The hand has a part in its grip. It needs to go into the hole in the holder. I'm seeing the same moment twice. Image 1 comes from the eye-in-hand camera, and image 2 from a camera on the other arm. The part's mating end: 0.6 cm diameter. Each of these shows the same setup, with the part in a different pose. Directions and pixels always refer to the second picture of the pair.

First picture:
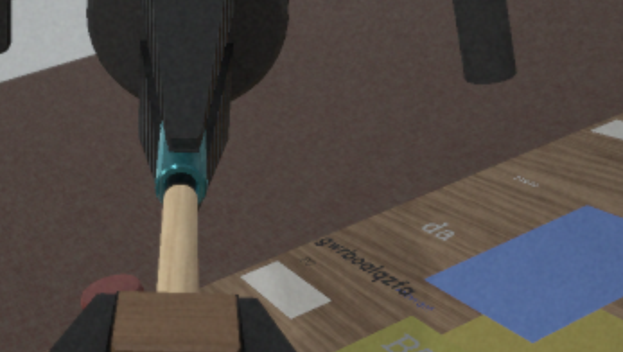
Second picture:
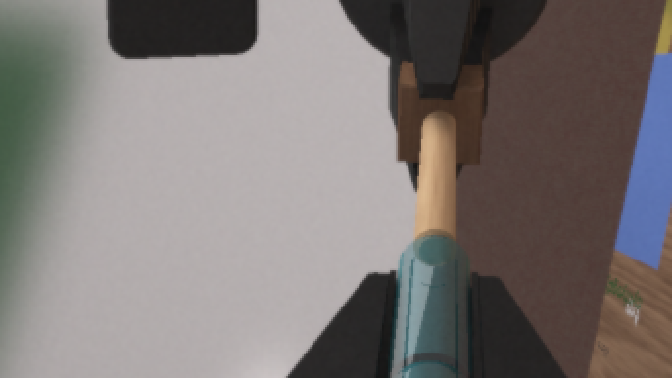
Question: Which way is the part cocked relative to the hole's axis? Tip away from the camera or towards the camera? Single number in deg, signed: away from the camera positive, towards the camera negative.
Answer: 0
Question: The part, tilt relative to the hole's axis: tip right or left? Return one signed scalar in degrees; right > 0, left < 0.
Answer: 0
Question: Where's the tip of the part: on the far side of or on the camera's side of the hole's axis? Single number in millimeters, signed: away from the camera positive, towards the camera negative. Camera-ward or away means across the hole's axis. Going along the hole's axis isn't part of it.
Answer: 0.0
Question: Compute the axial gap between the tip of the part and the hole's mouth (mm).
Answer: 3.3

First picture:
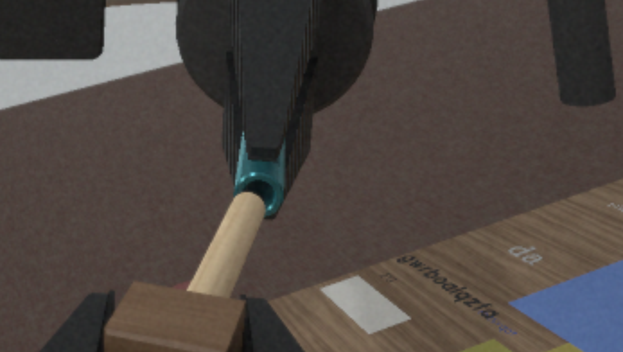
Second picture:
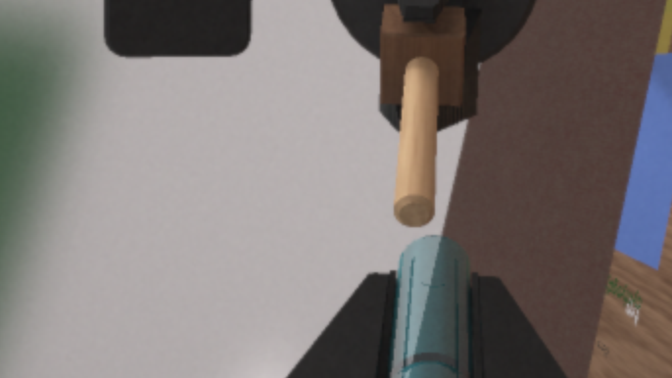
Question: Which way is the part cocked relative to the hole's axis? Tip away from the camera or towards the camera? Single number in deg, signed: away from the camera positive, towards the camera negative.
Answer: +9
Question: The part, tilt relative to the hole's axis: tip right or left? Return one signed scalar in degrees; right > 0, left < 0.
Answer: +1
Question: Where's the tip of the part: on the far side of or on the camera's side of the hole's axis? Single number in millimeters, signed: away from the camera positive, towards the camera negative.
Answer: -1.3
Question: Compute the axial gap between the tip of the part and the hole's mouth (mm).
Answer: 10.4

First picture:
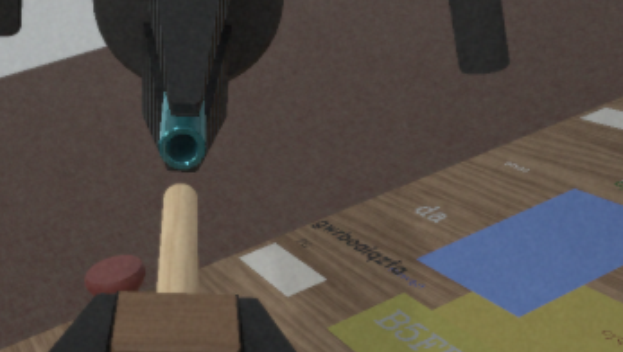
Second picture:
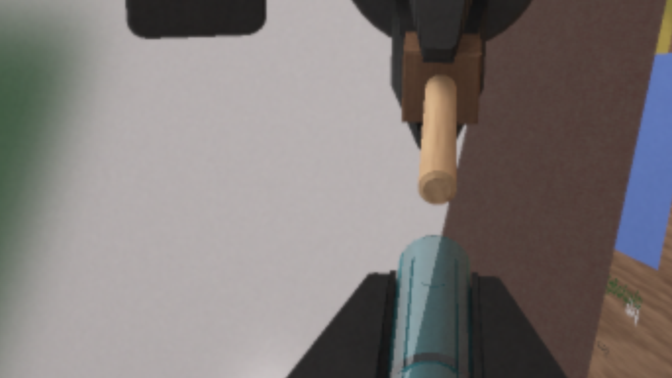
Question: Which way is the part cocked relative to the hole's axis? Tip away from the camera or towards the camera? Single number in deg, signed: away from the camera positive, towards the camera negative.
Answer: 0
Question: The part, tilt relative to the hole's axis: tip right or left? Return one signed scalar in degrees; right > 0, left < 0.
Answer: 0
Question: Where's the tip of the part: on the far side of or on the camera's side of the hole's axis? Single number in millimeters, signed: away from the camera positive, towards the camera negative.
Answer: 0.0
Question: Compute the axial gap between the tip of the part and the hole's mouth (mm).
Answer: 20.4

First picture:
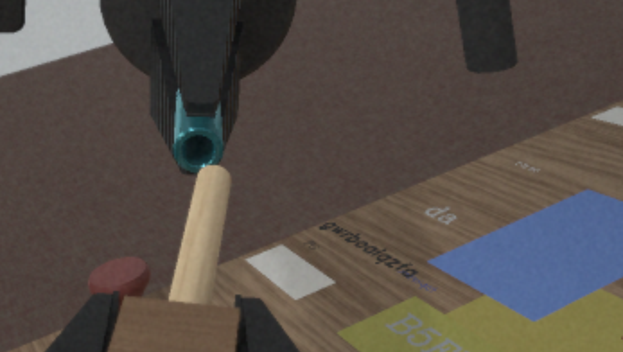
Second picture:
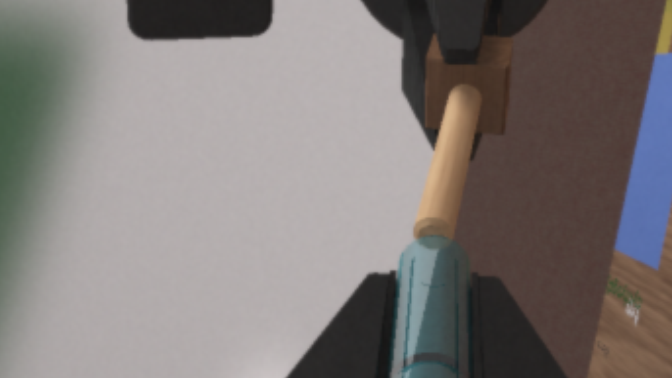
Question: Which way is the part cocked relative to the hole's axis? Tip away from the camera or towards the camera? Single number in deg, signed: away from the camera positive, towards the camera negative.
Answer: +7
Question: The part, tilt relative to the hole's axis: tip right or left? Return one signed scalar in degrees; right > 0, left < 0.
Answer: -7
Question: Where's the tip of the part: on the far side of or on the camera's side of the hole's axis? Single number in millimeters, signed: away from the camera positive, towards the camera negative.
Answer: +2.8
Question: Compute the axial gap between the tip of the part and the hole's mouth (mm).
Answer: 11.4
